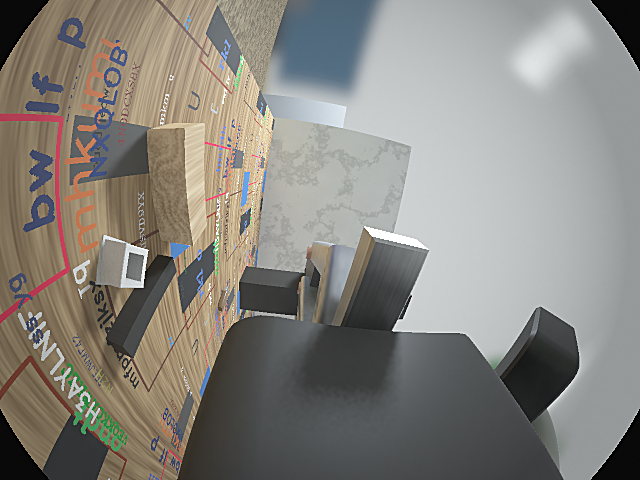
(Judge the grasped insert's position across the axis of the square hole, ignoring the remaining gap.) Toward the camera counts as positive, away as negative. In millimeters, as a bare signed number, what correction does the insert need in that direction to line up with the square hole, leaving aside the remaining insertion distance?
-3
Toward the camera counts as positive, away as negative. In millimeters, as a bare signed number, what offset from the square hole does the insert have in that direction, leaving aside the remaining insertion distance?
3
